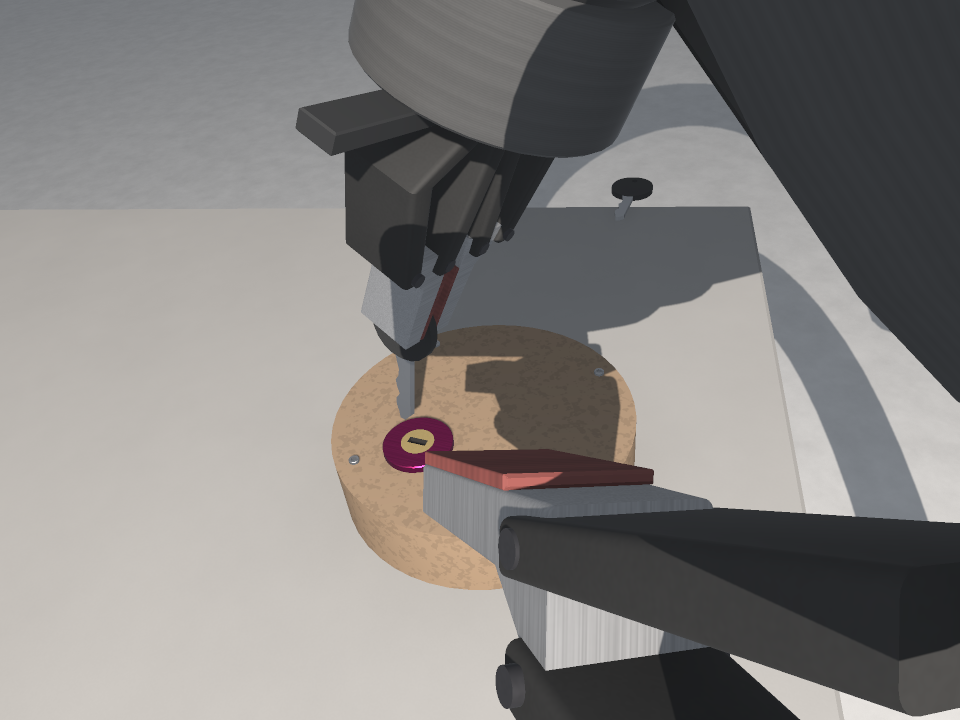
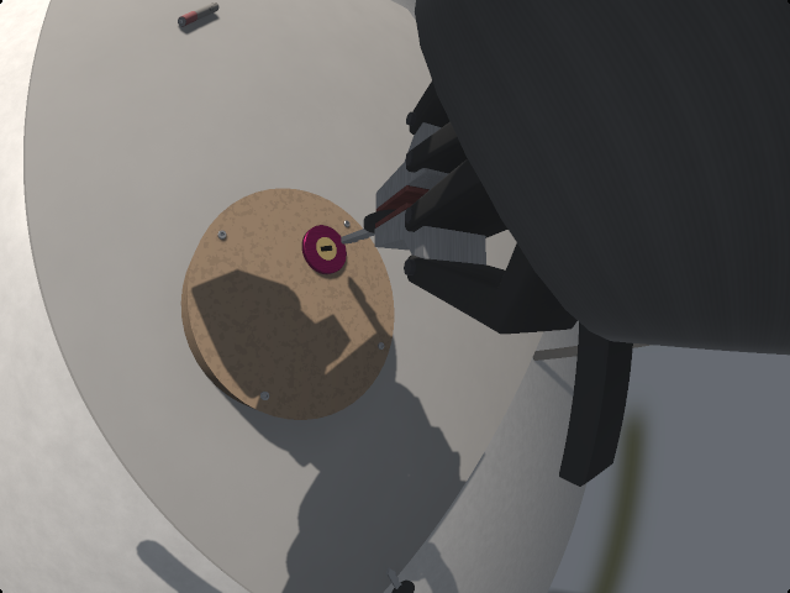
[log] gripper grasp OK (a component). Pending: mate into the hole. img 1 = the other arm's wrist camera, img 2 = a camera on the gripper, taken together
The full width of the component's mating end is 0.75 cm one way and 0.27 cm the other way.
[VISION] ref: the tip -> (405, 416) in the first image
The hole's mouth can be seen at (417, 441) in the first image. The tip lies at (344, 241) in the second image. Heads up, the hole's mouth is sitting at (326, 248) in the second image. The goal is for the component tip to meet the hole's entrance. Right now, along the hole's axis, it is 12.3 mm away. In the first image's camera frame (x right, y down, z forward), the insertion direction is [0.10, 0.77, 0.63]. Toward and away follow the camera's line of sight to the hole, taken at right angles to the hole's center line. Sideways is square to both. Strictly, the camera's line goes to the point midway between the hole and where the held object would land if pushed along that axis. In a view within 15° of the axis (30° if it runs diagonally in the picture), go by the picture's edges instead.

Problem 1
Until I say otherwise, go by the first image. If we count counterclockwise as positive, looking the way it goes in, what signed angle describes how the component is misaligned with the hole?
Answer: -13°
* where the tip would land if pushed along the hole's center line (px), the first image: (410, 439)
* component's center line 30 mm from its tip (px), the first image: (404, 353)
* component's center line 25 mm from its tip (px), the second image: (371, 231)
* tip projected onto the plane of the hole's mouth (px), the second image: (331, 248)
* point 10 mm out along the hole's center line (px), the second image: (336, 242)
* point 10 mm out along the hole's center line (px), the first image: (413, 423)
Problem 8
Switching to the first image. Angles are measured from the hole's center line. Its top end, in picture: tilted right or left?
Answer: right
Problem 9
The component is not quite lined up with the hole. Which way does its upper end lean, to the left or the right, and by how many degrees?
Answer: To the right, 9°
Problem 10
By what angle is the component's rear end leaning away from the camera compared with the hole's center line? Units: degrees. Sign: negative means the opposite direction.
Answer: 3
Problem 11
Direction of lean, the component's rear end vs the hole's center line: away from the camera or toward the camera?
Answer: away
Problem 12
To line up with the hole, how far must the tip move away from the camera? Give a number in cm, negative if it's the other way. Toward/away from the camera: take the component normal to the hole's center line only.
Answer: -0.22
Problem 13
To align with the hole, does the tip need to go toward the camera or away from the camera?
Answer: toward
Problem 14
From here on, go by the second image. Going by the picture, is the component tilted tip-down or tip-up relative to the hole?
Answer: tip-up
